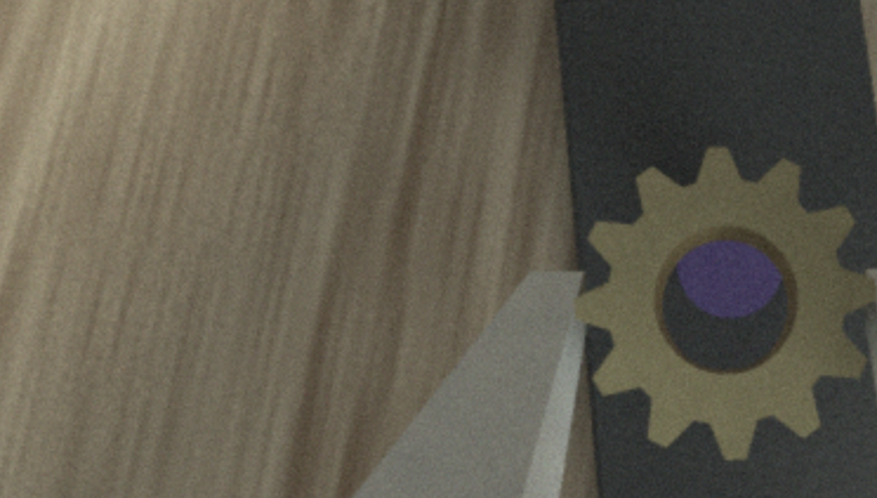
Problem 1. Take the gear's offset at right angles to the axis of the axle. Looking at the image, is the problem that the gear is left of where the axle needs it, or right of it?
It's left of it.
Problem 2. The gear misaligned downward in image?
Yes
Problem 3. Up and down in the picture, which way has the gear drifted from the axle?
Down
